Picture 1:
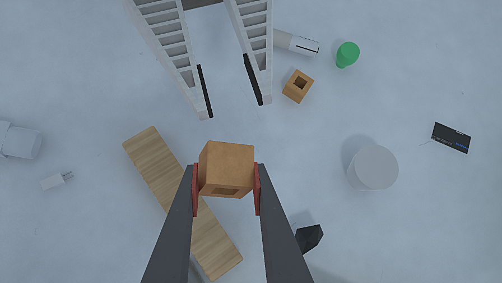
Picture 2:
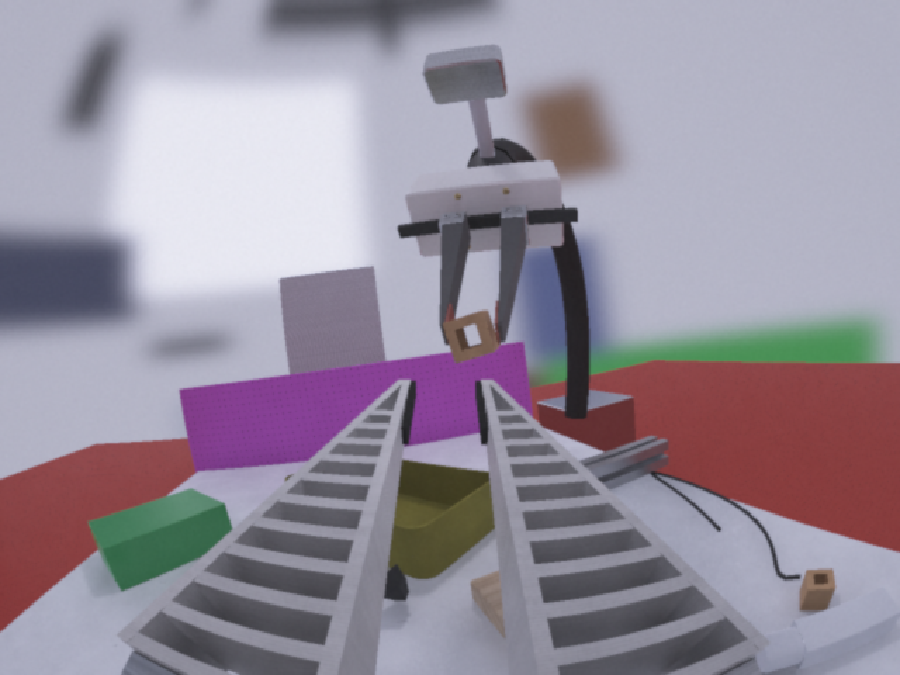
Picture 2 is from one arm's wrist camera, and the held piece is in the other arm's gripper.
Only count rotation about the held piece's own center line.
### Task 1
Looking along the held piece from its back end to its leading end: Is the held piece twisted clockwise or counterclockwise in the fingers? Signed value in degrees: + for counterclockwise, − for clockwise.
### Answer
-14.8
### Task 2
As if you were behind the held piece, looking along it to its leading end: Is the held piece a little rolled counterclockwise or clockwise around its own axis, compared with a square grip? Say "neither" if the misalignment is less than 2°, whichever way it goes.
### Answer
clockwise
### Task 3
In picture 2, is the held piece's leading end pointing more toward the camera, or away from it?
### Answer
toward
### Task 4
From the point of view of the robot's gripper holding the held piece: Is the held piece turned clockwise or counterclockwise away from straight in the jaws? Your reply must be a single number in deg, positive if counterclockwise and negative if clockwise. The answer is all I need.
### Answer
-14.8
